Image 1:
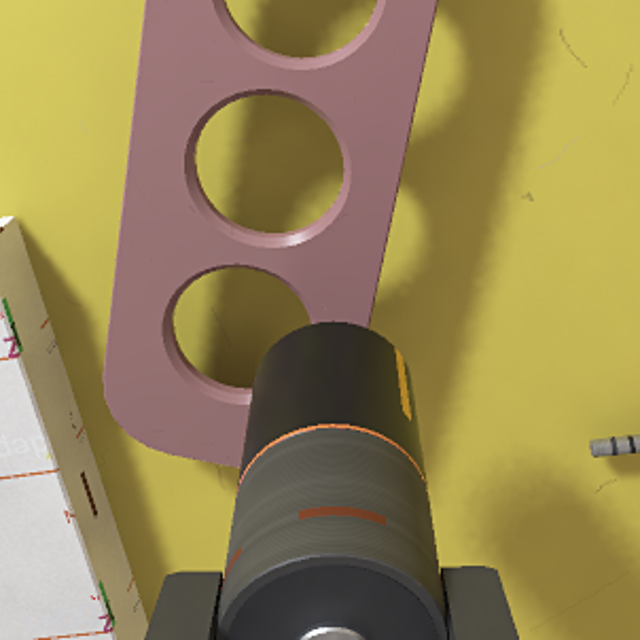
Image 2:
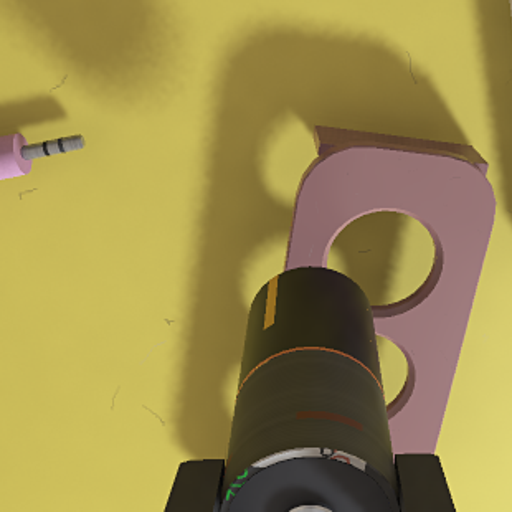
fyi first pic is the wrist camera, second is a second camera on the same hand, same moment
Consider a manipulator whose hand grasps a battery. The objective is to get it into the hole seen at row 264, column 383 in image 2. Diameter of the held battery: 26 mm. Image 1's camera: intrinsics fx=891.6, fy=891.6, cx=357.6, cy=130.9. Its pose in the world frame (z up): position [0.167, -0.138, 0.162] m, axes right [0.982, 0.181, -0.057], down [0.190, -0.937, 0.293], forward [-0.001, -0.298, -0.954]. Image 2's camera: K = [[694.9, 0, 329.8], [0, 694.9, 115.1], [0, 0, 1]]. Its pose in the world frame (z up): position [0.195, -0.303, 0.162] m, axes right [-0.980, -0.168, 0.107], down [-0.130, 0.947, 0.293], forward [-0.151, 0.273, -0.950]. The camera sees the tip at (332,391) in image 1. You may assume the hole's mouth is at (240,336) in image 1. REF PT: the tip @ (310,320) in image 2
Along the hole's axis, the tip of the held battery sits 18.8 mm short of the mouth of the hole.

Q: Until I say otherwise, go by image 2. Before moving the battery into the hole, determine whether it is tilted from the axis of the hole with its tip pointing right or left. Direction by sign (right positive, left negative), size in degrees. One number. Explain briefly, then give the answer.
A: Tip at (310,320)
30 mm back along its center line: (310,423)
If it were straight, that would be at (325,422)
The difference has a component of 14.3 px left
At about 5.95 px/mm, that's 14.3 / 5.95 = 2.4 mm
Its tail end leans asin(2.4 / 30) = 5° that way, so its tip points right
=> 5
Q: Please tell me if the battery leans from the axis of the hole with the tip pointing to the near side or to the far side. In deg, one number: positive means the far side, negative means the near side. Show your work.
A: If it were straight, the battery would be seen about 34° from end-on
It's seen about 34° from end-on
Its tail end leans 34 - 34 = 0°
=> 0
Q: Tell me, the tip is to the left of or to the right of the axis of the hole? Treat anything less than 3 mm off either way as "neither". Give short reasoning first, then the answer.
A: Tip at (310,320), hole at (383,264)
Gap along the axis ≈ 18.8 mm
Pushed straight in, it lands at (304,274)
Its miss has a component of 79.0 px left
Scale that way ≈ 4.23 px/mm
Offset = 79.0 / 4.23 = 18.7 mm
=> Left
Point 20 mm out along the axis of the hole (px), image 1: (217,399)
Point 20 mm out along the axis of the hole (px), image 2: (400,311)
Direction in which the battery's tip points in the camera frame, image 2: [-0.03, -0.29, 0.96]
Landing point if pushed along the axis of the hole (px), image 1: (341,332)
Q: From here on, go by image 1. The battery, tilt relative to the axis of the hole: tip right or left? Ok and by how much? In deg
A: 5 degrees left
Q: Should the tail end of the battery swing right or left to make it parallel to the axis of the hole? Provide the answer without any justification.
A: Left
